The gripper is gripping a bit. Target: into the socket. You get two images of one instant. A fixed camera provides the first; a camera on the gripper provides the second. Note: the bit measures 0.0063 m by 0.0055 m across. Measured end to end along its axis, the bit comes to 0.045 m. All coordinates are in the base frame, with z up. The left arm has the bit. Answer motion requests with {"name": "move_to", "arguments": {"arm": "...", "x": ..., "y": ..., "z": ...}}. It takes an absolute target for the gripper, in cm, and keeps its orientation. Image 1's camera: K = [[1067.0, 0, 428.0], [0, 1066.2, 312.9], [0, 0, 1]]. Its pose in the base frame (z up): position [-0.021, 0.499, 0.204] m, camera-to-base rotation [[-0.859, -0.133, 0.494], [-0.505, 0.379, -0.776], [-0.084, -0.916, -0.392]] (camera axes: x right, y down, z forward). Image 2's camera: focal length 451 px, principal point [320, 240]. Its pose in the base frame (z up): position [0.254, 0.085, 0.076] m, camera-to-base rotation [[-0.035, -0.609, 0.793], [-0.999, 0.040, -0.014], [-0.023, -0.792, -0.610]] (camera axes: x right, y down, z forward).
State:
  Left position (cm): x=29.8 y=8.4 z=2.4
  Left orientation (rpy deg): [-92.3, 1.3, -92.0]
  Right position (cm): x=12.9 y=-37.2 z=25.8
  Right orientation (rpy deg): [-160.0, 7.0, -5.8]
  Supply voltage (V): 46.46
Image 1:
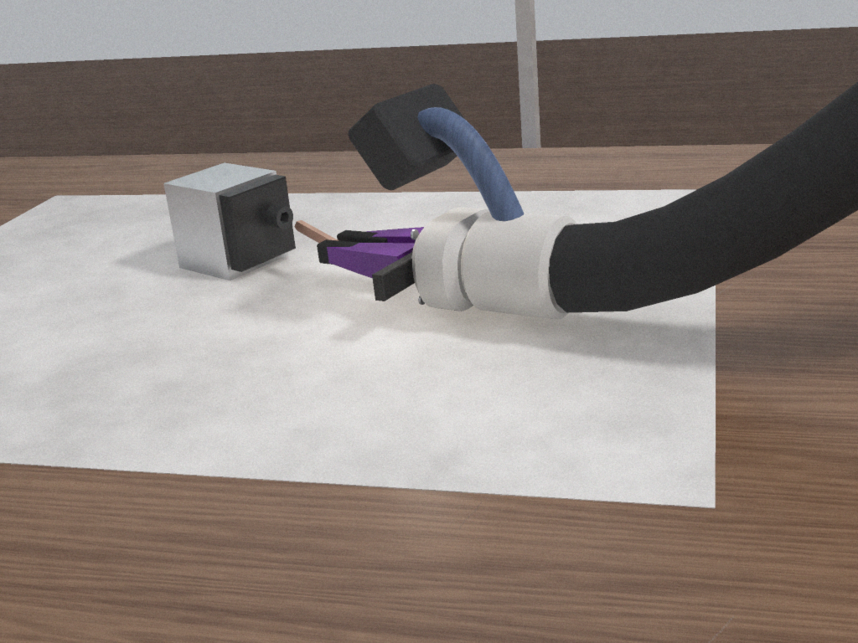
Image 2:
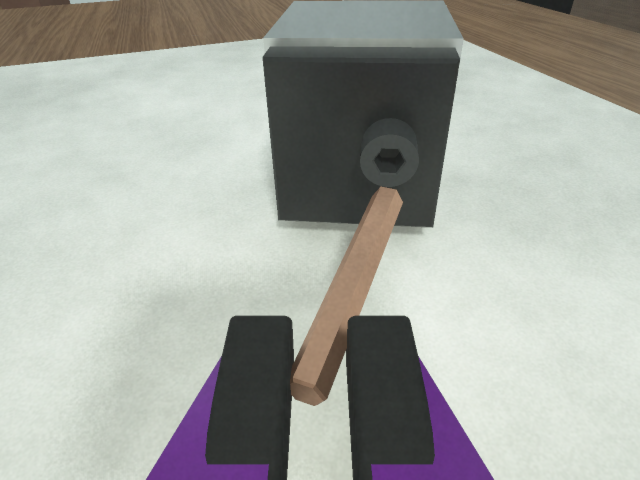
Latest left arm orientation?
[-92.3, 1.3, -92.0]
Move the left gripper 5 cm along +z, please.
{"name": "move_to", "arguments": {"arm": "left", "x": 29.8, "y": 8.4, "z": 7.4}}
